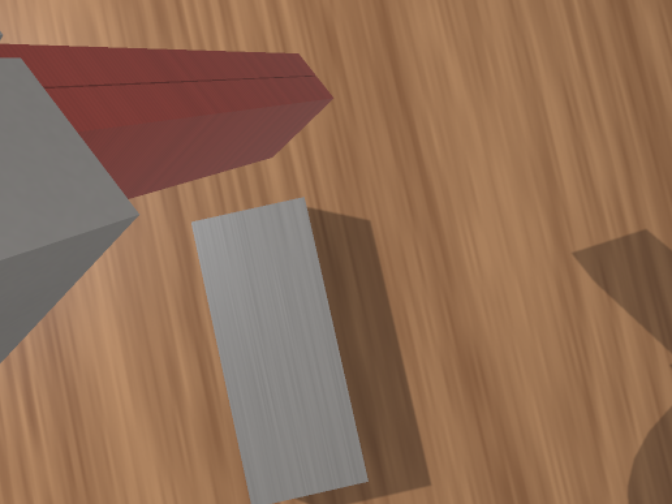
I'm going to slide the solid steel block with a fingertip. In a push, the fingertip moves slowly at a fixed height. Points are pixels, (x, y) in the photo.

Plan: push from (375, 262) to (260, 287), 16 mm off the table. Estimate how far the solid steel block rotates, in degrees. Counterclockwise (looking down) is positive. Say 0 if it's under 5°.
34
